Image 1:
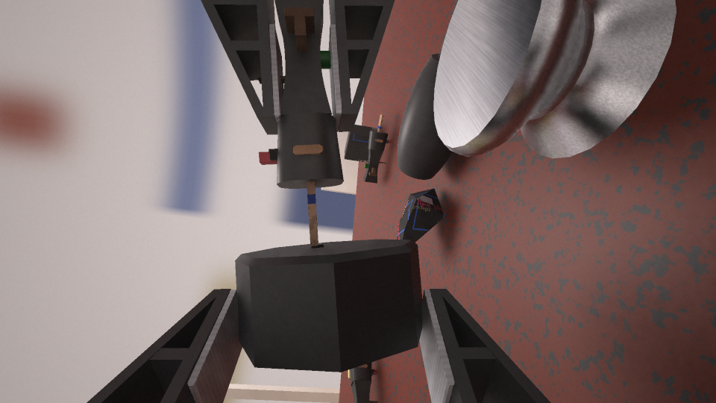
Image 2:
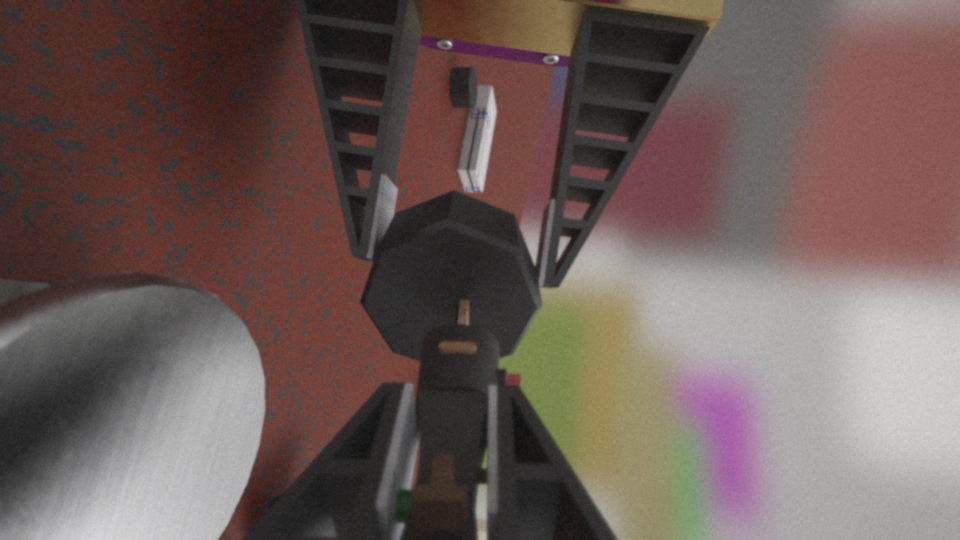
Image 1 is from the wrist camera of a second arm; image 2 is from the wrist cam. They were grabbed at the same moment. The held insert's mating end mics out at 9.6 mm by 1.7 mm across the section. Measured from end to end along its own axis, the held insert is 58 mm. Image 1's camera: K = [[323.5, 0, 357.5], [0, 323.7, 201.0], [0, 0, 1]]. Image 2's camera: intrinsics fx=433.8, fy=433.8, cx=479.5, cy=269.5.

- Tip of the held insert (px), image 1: x=314, y=244
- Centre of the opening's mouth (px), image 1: x=317, y=246
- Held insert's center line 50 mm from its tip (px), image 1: x=302, y=40
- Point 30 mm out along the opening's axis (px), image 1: x=309, y=126
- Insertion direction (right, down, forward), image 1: [0.07, 1.00, -0.06]
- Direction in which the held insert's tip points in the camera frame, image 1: [0.07, 1.00, -0.06]
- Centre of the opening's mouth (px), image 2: x=462, y=324
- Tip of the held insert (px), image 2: x=464, y=316
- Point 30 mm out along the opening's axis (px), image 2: x=452, y=429
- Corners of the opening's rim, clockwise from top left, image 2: x=455, y=305, x=468, y=305, x=469, y=343, x=456, y=343
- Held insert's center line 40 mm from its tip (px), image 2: x=449, y=475
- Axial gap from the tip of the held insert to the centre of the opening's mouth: 1 mm
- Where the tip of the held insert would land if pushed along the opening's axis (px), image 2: x=464, y=314
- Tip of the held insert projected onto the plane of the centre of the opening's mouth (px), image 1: x=314, y=247

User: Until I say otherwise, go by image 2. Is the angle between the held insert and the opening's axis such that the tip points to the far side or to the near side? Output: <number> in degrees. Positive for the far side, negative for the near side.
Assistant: 0

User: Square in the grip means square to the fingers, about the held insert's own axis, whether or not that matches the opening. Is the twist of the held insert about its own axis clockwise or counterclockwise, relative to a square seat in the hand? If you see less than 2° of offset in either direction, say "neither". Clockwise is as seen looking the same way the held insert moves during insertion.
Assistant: neither

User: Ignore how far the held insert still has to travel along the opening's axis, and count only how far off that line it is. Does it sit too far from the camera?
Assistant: No.

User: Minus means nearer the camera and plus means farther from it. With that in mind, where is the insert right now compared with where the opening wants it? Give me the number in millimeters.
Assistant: -3 mm

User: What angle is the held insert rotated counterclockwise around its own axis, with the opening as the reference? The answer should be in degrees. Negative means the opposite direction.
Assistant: 0

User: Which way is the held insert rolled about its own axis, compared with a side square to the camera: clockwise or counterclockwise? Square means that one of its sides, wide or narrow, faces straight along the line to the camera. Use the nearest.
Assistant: Counterclockwise

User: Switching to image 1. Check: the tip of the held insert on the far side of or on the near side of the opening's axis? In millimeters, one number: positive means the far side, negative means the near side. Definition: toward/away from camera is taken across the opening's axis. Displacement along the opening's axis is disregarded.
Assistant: -3

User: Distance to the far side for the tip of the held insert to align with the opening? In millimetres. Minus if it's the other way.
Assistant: +3
